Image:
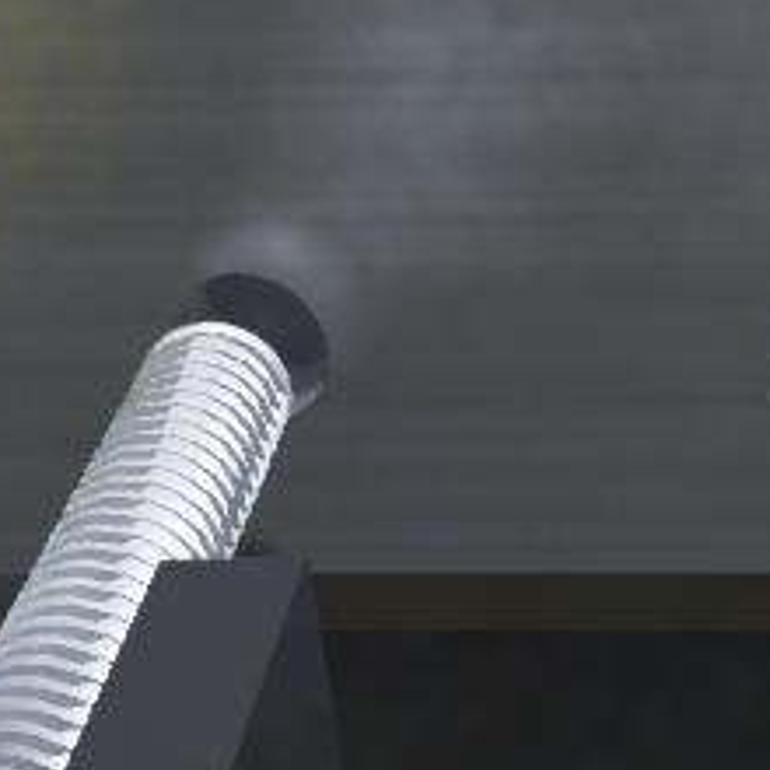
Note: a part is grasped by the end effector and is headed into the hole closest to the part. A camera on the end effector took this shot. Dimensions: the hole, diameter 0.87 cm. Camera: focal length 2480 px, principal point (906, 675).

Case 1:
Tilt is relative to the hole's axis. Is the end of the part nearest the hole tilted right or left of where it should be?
left
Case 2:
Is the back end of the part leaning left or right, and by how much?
Right, 3°
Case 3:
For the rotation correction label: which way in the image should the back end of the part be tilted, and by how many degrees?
Left, 3°
